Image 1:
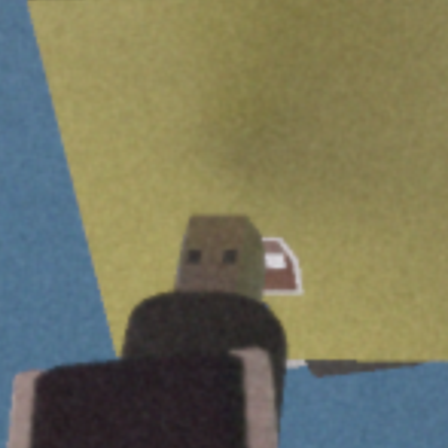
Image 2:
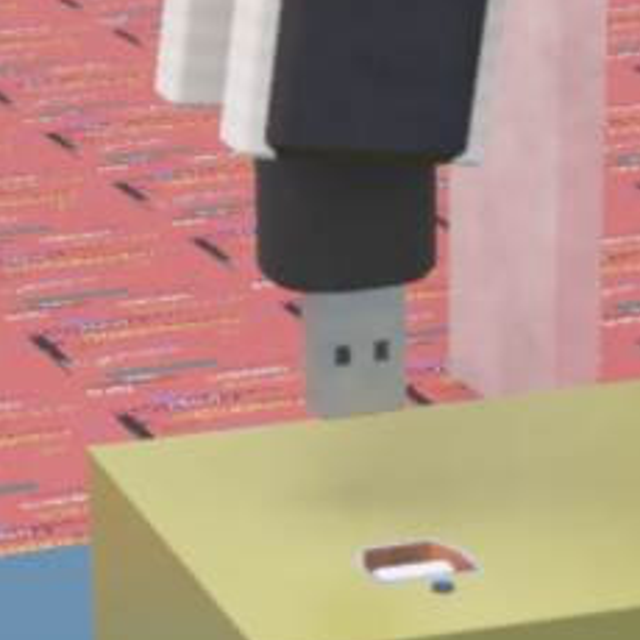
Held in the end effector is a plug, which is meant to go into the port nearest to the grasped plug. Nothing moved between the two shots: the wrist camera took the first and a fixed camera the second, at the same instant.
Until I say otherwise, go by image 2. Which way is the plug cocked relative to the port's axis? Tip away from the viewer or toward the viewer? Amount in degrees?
0°
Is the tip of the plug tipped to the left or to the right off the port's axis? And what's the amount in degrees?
right, 1°
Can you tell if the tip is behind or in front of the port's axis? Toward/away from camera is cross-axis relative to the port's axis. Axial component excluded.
behind
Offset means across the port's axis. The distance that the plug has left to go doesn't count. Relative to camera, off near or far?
Far
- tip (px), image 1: (223, 238)
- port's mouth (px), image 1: (254, 266)
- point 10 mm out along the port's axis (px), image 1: (246, 338)
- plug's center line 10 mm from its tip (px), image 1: (211, 317)
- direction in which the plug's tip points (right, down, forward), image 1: [0.15, -0.58, 0.80]
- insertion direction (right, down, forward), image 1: [0.14, -0.58, 0.80]
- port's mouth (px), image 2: (414, 561)
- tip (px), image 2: (349, 403)
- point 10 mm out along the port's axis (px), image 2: (414, 449)
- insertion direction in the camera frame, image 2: [0.04, 0.93, 0.37]
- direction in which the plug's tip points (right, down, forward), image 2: [0.05, 0.93, 0.37]
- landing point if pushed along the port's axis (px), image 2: (350, 506)
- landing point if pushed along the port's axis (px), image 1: (233, 170)
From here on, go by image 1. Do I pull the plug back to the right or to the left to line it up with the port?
right
